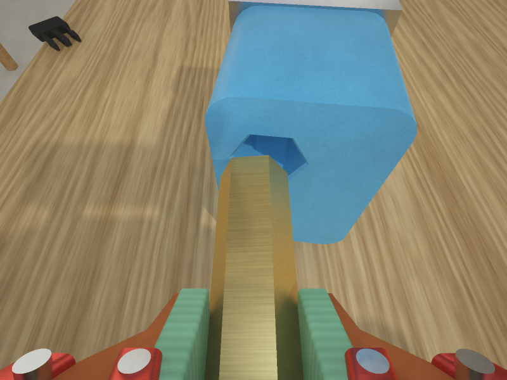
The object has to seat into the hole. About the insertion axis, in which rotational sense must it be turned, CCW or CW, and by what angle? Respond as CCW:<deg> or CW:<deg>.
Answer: CW:6
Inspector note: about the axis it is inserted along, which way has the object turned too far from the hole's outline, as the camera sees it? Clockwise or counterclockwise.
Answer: counterclockwise
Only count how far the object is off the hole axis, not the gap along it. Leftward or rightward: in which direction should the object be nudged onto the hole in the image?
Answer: Rightward
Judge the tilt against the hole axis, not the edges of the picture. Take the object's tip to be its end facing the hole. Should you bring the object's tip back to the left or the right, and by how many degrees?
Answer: The right, 7°
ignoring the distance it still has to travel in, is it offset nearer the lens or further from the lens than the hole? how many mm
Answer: nearer the lens, 1.6 mm
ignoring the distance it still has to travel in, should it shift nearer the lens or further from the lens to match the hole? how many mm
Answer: further from the lens, 1.6 mm
